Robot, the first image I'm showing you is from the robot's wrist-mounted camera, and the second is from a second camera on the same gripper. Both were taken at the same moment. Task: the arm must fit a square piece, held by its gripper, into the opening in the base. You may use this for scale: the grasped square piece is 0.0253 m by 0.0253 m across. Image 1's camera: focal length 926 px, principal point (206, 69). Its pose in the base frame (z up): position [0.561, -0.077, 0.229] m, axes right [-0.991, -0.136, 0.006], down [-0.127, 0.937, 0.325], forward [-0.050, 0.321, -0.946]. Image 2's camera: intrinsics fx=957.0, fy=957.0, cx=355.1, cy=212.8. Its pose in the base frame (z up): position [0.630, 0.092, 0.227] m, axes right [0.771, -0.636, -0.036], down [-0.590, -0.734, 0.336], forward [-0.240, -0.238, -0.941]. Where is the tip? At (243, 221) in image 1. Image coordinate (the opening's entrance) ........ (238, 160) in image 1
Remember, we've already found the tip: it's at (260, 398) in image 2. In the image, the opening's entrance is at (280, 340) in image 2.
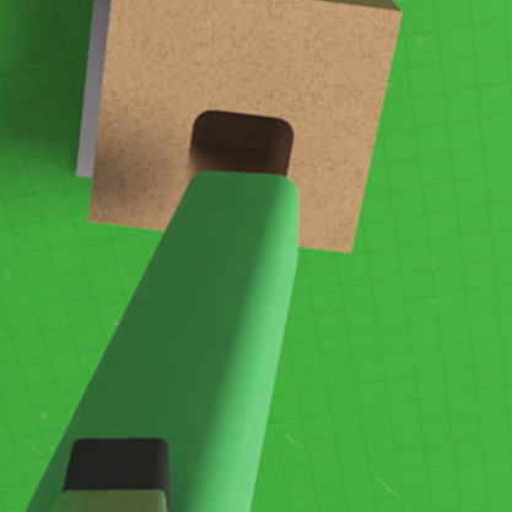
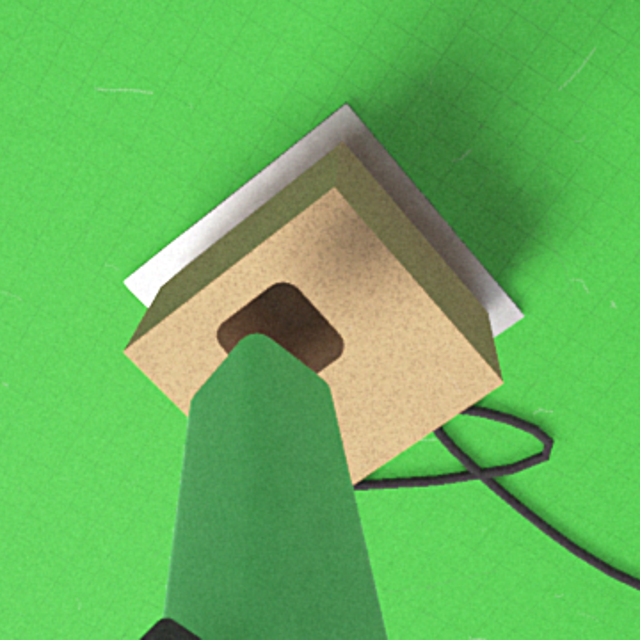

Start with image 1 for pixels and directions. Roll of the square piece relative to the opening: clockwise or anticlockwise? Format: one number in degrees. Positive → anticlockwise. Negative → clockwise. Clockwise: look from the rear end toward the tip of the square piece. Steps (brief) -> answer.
Across its tip, its midline runs from (195, 218) to (293, 224)
Matched to the opening, that would run from (195, 210) to (292, 231)
So it's rolled about 9° anticlockwise
=> 9
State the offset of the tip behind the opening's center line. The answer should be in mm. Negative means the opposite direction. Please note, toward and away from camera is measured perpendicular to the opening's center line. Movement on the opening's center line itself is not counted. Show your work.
Image 1: tip at (243, 221), opening at (238, 160)
Image 2: tip at (260, 398), opening at (280, 340)
Let g be the gap along the axis, d the offset away from image 1's camera, and s the offset to the right in image 1
s ≈ -0.2 mm
In image 1 it looks 14.0 mm out along the axis: 0.42 g + 0.91 d = 14.0
In image 2 it looks 13.5 mm out along the axis: 0.47 g - 0.35 d + 0.81 s = 13.5
Solving: g = 30.2 mm, d = 1.5 mm
=> 1.5
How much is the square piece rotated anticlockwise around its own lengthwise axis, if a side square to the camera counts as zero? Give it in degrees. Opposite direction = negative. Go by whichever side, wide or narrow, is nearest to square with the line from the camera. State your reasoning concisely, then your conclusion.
Across its tip, its midline runs from (195, 218) to (293, 224)
Square to the camera, that would run from (196, 205) to (291, 237)
So it's rolled about 17° anticlockwise
=> 17
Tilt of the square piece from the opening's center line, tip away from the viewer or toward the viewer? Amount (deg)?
3 degrees away
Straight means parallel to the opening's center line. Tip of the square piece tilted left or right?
Right
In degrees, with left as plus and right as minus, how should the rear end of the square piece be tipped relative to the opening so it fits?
-11°
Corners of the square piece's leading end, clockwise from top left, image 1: (193, 172), (293, 178), (293, 268), (196, 262)
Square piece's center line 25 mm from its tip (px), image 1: (225, 275)
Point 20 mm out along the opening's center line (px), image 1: (242, 194)
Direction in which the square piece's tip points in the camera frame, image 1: [0.19, -0.29, 0.94]
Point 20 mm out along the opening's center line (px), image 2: (271, 379)
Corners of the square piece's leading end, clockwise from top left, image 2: (254, 330), (331, 390), (267, 463), (188, 406)
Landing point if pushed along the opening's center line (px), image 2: (276, 336)
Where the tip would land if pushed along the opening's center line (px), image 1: (238, 165)
